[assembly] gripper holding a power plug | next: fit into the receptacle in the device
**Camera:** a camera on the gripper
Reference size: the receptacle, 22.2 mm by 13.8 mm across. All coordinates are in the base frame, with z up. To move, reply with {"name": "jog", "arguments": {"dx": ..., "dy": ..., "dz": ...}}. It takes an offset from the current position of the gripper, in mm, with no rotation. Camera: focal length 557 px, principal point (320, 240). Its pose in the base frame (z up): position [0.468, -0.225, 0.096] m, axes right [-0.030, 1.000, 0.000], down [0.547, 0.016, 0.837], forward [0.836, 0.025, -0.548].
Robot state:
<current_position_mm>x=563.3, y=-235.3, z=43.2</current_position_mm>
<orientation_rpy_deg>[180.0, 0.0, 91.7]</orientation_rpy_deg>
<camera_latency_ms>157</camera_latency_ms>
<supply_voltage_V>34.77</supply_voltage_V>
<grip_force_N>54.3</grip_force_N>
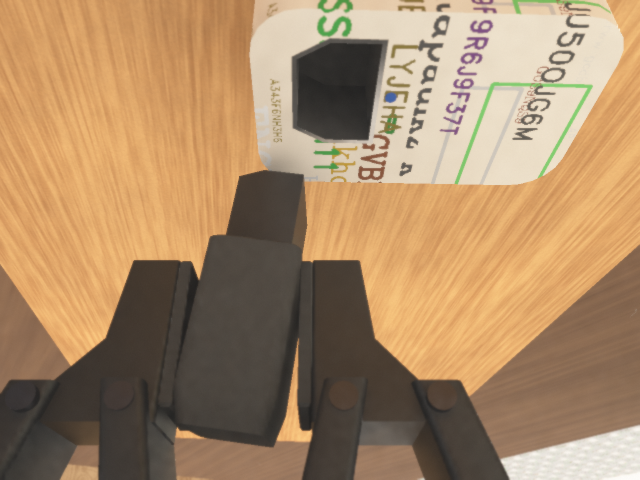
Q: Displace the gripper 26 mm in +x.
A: {"name": "jog", "arguments": {"dx": 26.0, "dy": 0.0, "dz": 0.0}}

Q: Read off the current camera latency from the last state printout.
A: 157 ms
